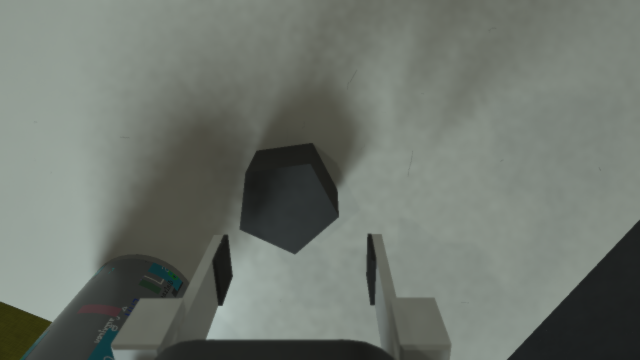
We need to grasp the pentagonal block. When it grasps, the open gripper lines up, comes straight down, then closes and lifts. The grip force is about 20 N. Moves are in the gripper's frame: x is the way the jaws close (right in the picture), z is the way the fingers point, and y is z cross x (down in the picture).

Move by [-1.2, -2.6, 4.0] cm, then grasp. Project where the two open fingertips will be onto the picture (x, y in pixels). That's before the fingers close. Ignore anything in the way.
[218, 171] and [337, 170]

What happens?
It's held firmly, and lifts cleanly.
